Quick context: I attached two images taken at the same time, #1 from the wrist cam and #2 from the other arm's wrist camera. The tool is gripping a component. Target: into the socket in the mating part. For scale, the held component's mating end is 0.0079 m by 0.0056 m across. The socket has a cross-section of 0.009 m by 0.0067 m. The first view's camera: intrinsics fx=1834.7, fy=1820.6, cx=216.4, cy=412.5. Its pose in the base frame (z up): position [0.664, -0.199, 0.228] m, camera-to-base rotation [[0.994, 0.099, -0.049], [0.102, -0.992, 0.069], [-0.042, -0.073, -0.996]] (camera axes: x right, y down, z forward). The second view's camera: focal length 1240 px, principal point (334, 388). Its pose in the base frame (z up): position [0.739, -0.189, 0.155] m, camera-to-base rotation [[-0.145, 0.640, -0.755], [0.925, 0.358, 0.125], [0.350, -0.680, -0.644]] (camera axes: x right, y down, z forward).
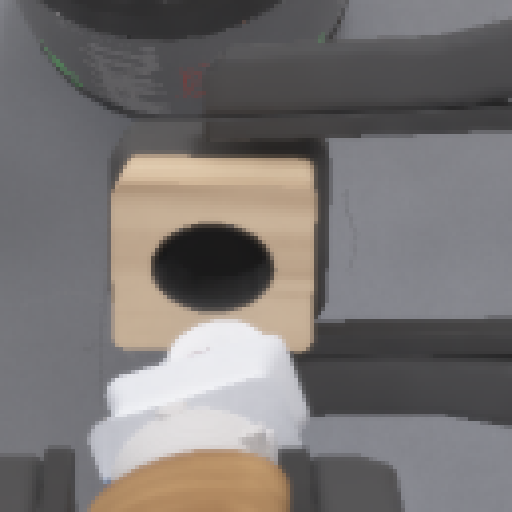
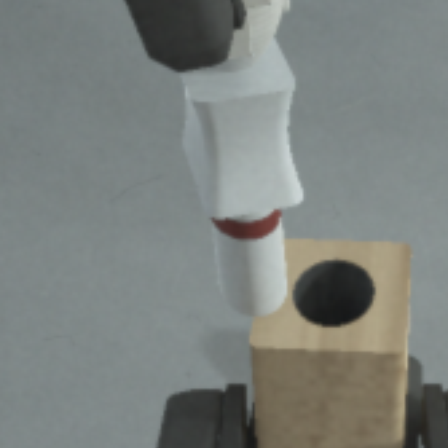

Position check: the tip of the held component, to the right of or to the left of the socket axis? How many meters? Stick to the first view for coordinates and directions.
Right, 0.0003 m
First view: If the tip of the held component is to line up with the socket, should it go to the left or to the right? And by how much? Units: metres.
Left, 0.0003 m
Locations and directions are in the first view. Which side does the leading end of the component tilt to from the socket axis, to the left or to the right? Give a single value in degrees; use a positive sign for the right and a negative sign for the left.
1
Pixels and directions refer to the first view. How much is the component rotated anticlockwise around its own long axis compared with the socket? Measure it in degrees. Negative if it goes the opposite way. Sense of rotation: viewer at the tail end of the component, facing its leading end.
19
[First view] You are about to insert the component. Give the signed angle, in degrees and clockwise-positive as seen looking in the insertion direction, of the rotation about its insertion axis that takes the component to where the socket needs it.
+19°
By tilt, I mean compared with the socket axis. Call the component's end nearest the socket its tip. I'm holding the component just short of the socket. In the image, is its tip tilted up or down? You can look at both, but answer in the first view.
Up
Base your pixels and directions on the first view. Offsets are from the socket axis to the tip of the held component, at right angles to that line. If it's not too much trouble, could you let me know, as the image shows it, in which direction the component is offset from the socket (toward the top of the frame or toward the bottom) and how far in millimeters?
Toward the bottom of the frame, 6.7 mm
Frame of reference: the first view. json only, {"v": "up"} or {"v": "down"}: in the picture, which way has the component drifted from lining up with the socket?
{"v": "down"}
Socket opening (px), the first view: (212, 268)
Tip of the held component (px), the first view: (216, 355)
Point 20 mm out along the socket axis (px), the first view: (199, 336)
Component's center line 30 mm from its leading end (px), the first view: (188, 502)
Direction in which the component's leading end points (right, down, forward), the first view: [0.06, -0.32, 0.94]
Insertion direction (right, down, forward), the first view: [0.04, -0.29, 0.95]
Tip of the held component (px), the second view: (253, 289)
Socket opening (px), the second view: (333, 292)
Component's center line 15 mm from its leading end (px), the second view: (236, 130)
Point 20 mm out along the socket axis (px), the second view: (330, 75)
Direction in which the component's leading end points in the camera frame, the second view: [0.04, 0.75, 0.66]
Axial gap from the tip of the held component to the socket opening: 0.0003 m
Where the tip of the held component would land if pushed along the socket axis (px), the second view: (253, 292)
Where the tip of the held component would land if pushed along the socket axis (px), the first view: (216, 355)
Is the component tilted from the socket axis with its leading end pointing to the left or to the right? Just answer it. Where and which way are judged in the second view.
Right
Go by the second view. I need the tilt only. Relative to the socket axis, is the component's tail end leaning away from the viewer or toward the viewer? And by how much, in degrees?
Away, 1°
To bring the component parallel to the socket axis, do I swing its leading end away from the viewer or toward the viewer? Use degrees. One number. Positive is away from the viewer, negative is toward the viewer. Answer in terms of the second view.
1
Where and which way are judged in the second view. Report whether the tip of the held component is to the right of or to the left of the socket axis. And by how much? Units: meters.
Left, 0.0067 m
